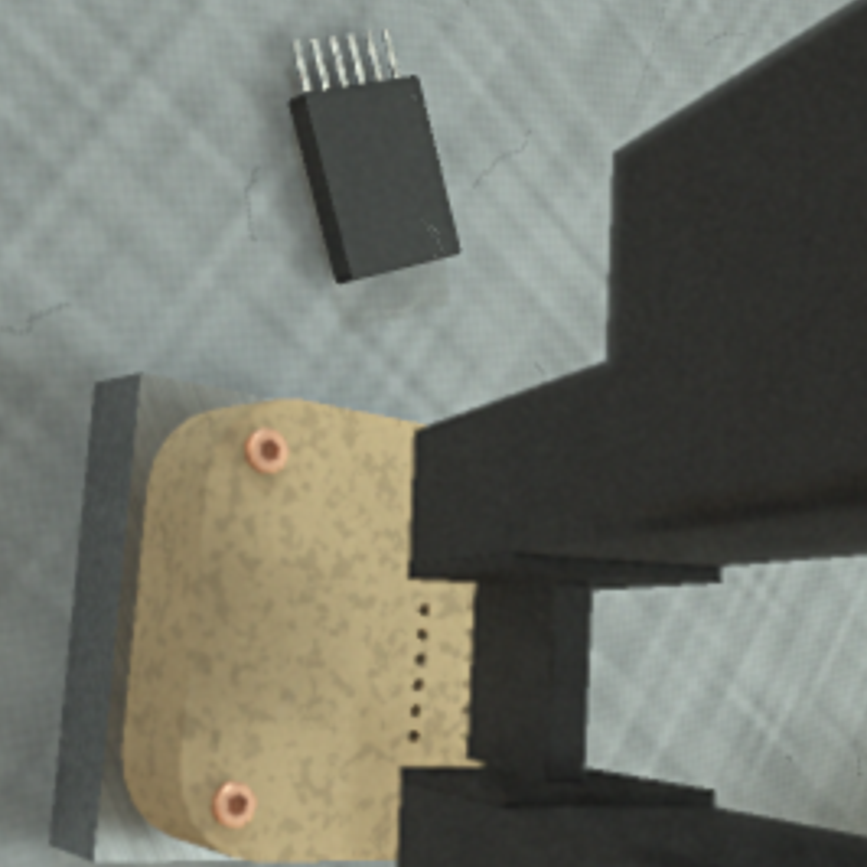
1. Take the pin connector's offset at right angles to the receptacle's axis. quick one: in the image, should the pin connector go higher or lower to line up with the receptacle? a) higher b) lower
b

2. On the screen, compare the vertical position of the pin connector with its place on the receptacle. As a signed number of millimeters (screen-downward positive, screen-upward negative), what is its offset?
-0.7 mm

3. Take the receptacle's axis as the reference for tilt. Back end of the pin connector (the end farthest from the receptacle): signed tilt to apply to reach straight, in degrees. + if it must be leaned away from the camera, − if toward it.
19.6°

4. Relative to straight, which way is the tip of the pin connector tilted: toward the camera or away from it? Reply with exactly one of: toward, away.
away

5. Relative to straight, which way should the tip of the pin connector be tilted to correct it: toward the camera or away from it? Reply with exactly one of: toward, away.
toward
